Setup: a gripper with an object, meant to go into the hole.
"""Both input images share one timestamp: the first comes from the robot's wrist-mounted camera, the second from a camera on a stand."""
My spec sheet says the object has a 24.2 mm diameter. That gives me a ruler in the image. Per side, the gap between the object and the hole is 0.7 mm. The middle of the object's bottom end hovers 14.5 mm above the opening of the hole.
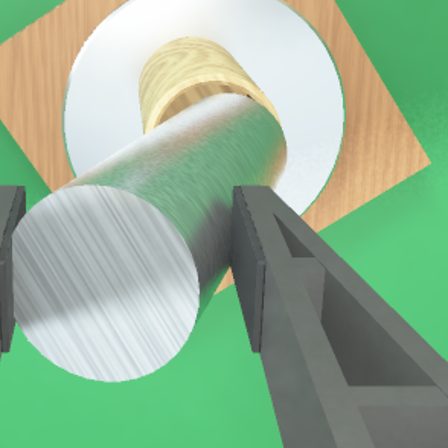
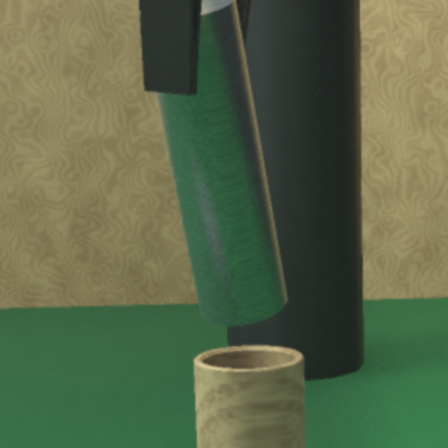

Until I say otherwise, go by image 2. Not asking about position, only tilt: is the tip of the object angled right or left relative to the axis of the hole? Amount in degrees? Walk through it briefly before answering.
Tip at (243, 304)
50 mm back along its center line: (211, 134)
If it were straight, that would be at (237, 121)
The difference has a component of 26.2 px left
At about 3.8 px/mm, that's 26.2 / 3.8 = 6.9 mm
Its back end leans asin(6.9 / 50) = 8° that way, so its tip points right
Final answer: 8 degrees right

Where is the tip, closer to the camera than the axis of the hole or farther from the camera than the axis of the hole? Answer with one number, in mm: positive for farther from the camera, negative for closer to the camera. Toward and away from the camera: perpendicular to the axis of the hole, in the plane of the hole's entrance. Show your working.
Image 2: tip at (243, 304), hole at (248, 357)
Image 1: tip at (227, 152), hole at (213, 142)
Let g be the gap along the axis, d the offset away from image 2's camera, and s the offset to the right in image 2
s ≈ -0.9 mm
In image 2 it looks 14.5 mm out along the axis: 0.97 g + 0.22 d = 14.5
In image 1 it looks 1.8 mm across the axis (right is positive): 1.0 d - 0.1 s = 1.8
Solving: g = 14.6 mm, d = 1.7 mm
Final answer: 1.7

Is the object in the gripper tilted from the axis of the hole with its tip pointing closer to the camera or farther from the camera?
farther
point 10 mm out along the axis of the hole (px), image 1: (218, 153)
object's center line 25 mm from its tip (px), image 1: (202, 178)
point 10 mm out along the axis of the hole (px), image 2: (247, 321)
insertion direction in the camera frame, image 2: [0.01, 0.97, 0.24]
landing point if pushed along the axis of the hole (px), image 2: (245, 356)
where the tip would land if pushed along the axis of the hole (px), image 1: (220, 136)
